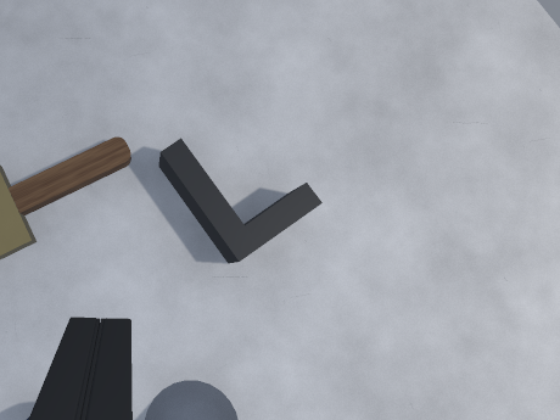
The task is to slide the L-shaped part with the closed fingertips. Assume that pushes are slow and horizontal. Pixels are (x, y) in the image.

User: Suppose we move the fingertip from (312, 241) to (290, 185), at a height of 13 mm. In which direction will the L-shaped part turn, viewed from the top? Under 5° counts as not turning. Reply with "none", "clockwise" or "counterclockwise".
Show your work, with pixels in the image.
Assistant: In the image, it goes mostly up.
The center of mass is at (230, 208).
The push's line passes right of the center of mass.
Pushing up, right of the center of mass, turns it counterclockwise.
Answer: counterclockwise
